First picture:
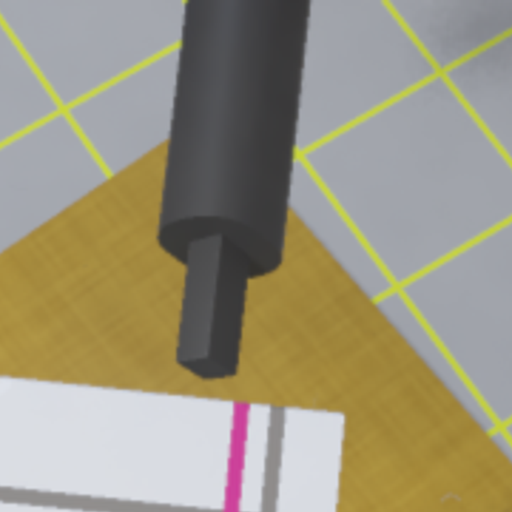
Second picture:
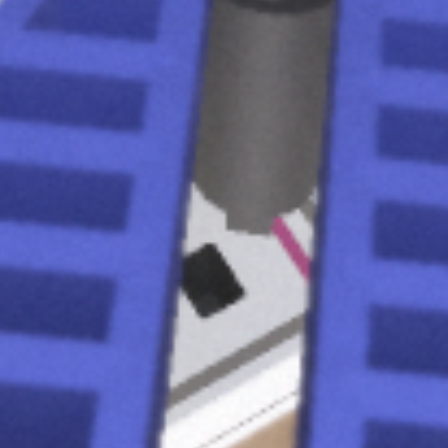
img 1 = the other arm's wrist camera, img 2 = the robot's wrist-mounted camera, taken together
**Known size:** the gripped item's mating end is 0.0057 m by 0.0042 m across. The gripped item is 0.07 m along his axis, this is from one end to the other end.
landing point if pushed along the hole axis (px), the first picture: (199, 437)
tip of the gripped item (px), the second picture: (252, 206)
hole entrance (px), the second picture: (207, 280)
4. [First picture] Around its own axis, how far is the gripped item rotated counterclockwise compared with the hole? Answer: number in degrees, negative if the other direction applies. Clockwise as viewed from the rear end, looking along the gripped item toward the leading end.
-40
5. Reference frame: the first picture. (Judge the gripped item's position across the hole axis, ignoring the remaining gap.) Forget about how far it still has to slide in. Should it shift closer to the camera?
Yes
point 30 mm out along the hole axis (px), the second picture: (211, 137)
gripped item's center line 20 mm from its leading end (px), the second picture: (263, 103)
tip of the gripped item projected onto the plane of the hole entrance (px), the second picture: (249, 238)
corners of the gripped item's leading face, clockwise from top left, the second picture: (234, 175), (279, 182), (271, 238), (224, 231)
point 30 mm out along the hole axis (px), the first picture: (175, 150)
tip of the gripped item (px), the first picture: (206, 369)
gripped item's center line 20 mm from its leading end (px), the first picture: (227, 188)
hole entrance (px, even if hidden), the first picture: (146, 426)
